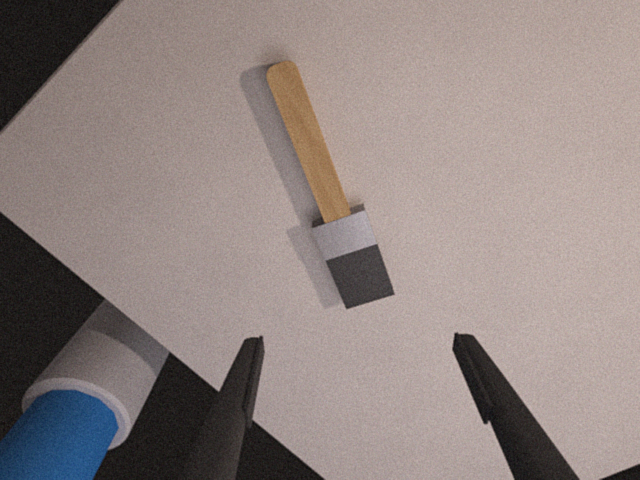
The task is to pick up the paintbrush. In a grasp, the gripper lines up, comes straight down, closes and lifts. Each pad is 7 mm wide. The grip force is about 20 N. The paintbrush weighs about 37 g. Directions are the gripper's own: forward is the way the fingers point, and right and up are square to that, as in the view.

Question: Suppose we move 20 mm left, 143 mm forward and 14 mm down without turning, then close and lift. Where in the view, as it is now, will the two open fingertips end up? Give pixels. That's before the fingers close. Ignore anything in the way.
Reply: (264, 217) and (359, 215)

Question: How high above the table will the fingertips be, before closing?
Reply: 6 mm

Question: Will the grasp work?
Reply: No.

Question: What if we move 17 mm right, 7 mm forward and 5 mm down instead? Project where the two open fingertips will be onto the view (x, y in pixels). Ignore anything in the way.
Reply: (315, 339) and (493, 336)

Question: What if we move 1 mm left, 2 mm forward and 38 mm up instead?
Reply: (251, 240) and (463, 235)

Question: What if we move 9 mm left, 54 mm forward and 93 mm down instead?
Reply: (275, 409) and (388, 407)

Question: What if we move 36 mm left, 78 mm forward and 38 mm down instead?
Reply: (224, 304) and (338, 302)

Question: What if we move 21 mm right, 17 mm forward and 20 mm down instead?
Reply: (327, 353) and (488, 350)

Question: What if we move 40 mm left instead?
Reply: (148, 345) and (335, 342)

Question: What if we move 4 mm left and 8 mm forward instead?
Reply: (256, 329) and (435, 326)

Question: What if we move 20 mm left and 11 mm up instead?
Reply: (201, 319) and (395, 315)
